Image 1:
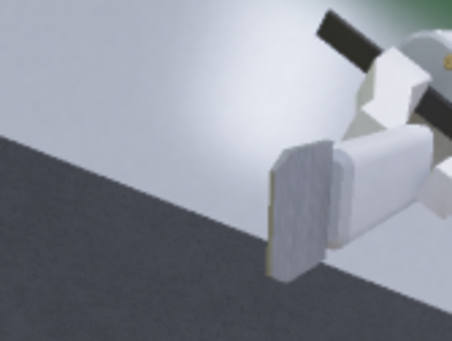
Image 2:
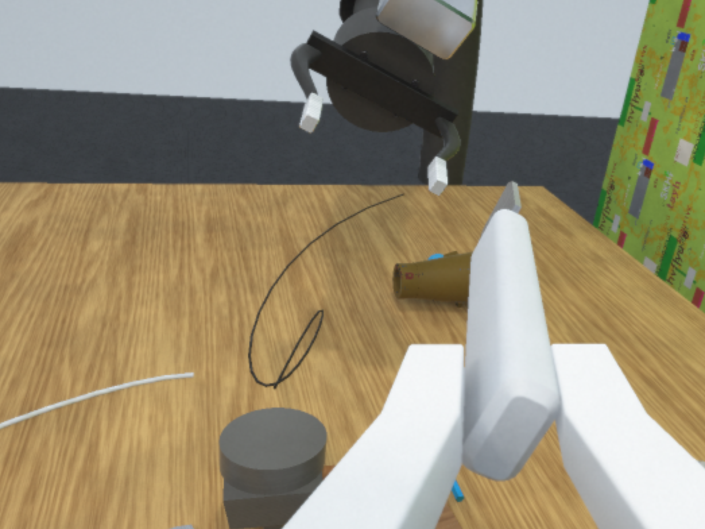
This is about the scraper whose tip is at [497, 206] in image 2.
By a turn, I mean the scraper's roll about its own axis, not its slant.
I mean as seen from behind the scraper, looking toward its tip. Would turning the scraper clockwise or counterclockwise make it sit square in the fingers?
Counterclockwise

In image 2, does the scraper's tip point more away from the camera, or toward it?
Away

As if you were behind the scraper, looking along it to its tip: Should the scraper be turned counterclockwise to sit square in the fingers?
Yes

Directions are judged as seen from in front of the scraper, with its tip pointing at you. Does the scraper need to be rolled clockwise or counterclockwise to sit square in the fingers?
Clockwise

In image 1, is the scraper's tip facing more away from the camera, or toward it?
Toward

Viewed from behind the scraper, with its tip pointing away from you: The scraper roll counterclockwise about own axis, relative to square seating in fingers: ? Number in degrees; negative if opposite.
-28
